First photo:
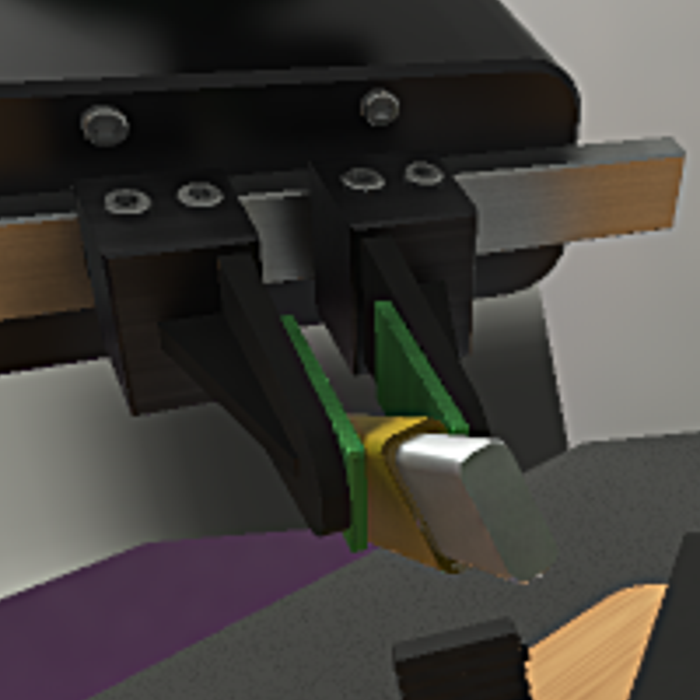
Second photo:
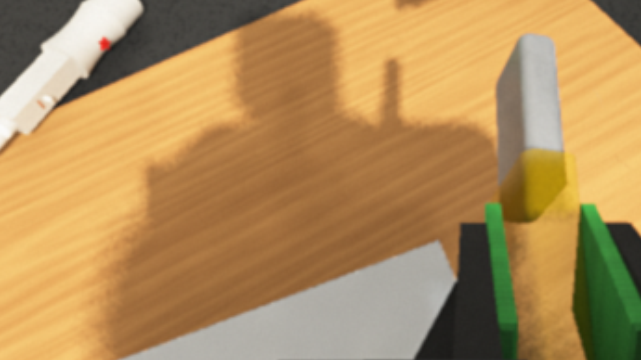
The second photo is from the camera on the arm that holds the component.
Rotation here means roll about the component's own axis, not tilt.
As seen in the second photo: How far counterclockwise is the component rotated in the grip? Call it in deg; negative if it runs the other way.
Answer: -14.5
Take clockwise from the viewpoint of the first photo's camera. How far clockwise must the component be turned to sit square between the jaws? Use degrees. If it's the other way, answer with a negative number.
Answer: 14.5
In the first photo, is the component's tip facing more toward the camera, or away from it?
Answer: Toward
